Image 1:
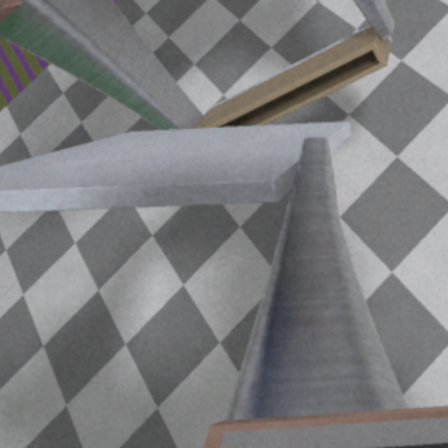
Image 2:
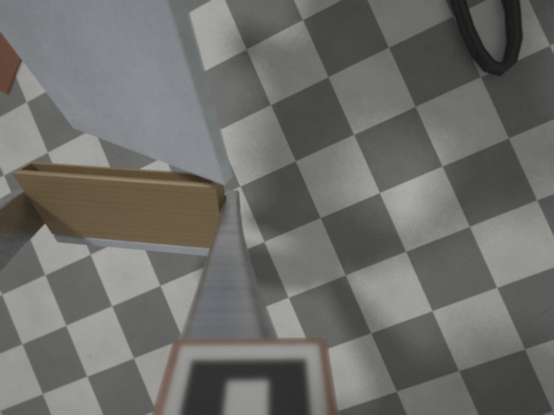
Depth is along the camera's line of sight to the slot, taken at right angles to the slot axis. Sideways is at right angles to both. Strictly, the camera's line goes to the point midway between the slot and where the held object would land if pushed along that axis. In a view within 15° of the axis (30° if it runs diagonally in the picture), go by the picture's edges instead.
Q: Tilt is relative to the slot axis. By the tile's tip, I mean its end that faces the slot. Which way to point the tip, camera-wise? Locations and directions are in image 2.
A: Toward the camera.
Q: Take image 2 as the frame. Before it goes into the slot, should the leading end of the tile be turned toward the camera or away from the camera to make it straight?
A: toward
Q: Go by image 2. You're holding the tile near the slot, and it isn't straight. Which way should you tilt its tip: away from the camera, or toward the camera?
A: toward
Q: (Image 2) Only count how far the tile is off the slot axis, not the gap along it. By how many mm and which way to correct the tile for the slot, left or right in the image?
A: 7.7 mm left
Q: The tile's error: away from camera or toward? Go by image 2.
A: Toward the camera.
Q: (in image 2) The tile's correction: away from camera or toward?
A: Away from the camera.
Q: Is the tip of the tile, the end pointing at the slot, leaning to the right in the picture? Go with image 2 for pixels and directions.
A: Yes
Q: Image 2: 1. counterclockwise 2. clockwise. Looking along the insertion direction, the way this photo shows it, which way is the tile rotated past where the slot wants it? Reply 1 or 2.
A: 2
